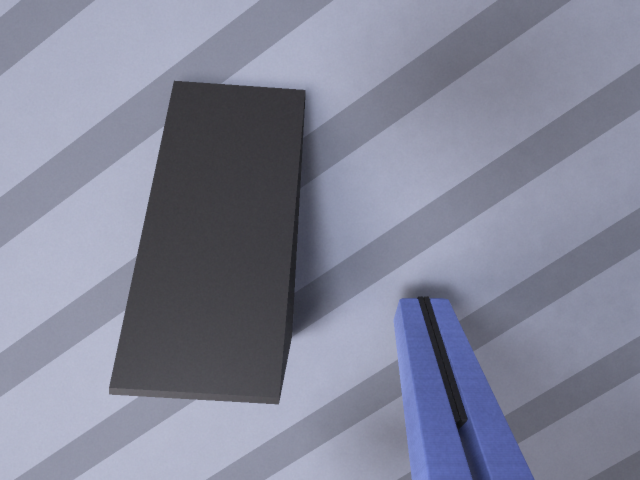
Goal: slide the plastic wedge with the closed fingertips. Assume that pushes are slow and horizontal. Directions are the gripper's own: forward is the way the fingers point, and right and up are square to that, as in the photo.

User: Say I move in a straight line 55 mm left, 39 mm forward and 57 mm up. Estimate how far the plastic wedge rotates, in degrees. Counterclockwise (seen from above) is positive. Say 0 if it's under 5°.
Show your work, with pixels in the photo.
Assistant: The push goes from [418, 306] to [269, 114].
In the photo, it goes mostly up.
The center of mass is at [226, 259]. Projected to the push's height, it's at [232, 255].
The push's line passes right of the center of mass.
Pushing up, right of the center of mass, turns it counterclockwise.
Answer: 20

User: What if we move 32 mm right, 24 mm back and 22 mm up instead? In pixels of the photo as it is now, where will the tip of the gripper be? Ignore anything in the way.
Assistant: [575, 332]

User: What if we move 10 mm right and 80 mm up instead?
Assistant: [556, 71]
